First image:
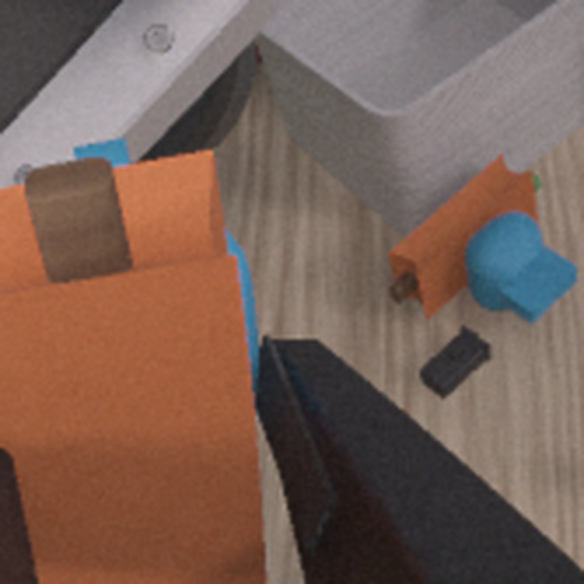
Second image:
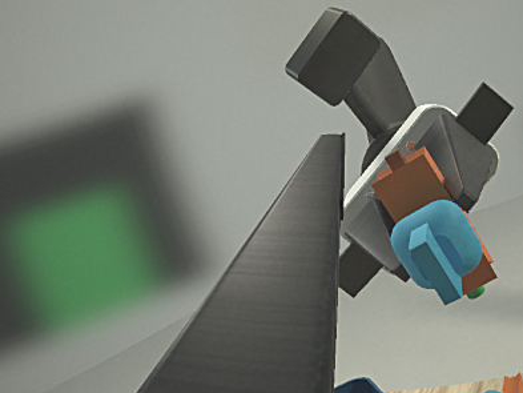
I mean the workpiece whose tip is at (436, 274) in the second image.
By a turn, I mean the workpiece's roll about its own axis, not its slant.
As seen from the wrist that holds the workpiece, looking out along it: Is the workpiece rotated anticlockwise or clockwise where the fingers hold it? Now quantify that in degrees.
19 degrees anticlockwise
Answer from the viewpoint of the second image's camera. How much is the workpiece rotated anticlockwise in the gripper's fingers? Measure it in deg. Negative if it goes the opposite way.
-19
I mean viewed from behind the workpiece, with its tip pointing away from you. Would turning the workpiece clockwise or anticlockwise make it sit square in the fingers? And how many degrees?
19 degrees clockwise
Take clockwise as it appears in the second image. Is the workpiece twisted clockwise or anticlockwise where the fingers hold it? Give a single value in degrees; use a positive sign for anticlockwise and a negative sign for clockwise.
-19
